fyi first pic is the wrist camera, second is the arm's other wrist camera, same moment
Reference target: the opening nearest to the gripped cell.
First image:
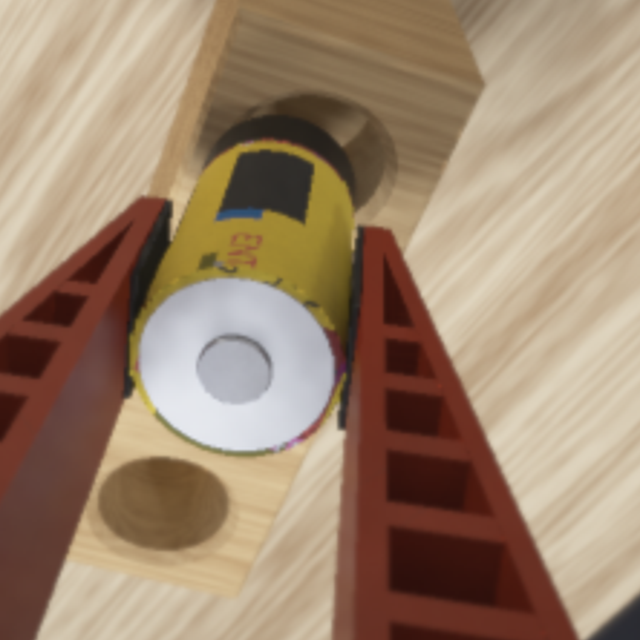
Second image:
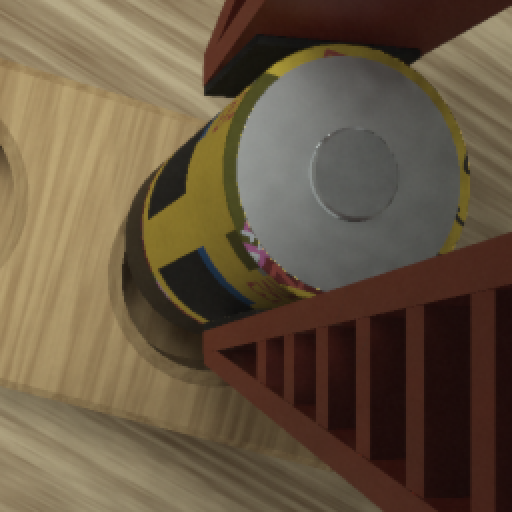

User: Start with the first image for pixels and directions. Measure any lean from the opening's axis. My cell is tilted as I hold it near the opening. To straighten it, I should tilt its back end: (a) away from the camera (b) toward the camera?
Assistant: a

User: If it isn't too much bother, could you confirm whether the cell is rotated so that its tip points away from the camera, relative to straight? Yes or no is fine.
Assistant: Yes

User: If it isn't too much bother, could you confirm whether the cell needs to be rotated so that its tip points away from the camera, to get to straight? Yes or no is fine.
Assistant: No

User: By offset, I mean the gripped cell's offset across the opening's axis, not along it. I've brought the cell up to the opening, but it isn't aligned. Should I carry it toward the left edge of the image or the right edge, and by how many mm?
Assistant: The right edge, 4.9 mm

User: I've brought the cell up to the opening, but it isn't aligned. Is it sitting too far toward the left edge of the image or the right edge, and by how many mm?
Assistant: The left edge, 4.9 mm

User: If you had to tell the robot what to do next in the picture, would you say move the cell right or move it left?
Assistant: I'd say move it right.

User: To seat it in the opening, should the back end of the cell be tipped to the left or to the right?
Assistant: right

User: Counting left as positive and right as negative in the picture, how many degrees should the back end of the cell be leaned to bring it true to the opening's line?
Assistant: -6°
